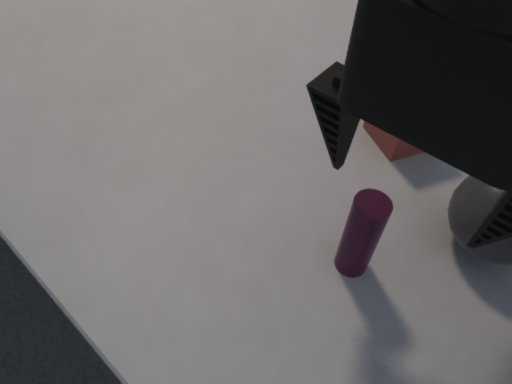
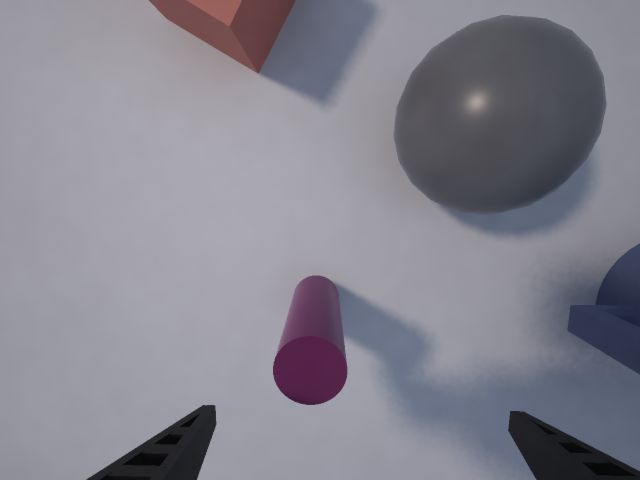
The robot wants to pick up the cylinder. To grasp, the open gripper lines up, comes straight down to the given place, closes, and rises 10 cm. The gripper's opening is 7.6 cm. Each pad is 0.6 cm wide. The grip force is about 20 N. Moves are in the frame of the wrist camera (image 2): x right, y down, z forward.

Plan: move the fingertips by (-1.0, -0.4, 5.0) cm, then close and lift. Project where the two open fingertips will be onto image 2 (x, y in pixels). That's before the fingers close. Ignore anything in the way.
(229, 341) and (414, 344)

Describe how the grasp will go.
It's held firmly, and lifts cleanly.

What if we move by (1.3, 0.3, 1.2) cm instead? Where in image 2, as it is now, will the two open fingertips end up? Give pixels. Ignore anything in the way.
(272, 403) and (532, 408)

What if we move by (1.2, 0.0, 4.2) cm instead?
(280, 358) and (478, 361)

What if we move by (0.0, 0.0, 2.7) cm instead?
(240, 373) and (463, 377)

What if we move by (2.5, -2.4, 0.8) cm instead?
(311, 317) and (580, 321)

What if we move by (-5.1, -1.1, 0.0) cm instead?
(20, 372) and (310, 377)
